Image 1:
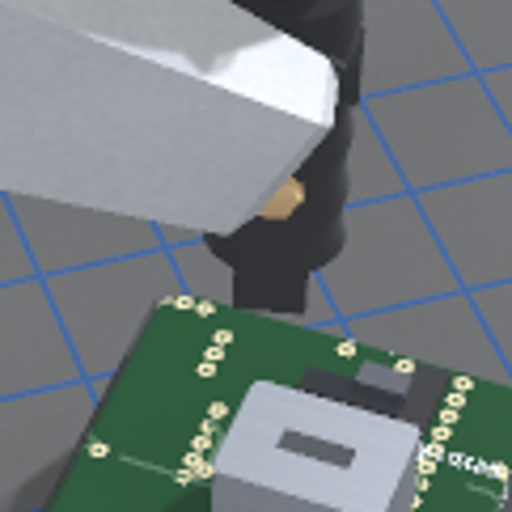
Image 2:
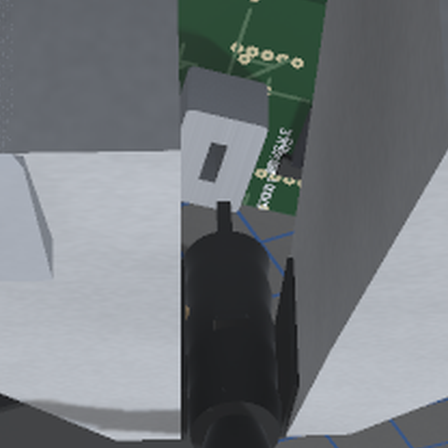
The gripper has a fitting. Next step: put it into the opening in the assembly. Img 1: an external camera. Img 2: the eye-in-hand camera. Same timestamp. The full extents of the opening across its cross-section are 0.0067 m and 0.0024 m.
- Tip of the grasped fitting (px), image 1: (269, 304)
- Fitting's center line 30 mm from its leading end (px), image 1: (285, 36)
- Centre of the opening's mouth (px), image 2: (213, 162)
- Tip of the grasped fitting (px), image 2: (223, 218)
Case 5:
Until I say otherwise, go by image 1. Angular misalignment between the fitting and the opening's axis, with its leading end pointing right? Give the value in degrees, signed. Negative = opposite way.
-1
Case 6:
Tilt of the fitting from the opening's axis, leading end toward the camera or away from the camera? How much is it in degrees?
Toward, 3°
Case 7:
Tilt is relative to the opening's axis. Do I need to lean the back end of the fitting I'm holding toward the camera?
Yes.
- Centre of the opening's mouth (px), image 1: (316, 448)
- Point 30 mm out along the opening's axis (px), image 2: (207, 316)
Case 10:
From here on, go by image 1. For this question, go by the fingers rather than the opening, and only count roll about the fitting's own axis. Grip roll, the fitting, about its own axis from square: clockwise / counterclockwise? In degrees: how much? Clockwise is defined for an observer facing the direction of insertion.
0°
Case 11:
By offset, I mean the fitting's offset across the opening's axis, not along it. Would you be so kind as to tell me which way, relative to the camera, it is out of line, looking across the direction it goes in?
Away from the camera
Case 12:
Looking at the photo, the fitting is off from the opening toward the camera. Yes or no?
No
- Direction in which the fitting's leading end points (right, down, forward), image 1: [0.08, 0.69, 0.72]
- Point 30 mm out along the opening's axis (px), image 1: (328, 219)
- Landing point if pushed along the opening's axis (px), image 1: (265, 429)
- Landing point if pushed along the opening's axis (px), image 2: (225, 136)
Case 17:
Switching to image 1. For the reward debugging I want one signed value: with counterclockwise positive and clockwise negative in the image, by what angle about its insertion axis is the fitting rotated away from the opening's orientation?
15°
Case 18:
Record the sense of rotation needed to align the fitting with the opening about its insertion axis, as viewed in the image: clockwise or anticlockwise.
clockwise
